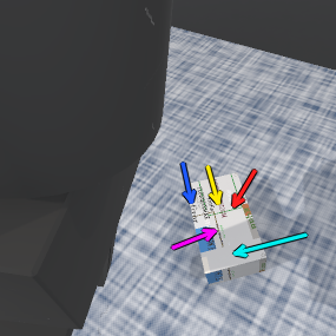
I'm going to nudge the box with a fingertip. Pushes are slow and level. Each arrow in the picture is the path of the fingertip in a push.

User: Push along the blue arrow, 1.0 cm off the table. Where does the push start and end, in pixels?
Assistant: From [183, 163] to [191, 201]

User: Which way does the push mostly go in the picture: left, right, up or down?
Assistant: down

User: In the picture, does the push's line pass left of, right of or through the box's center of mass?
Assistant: Left of it

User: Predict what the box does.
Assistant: It slides, and turns counterclockwise by about 10° (seen from above).
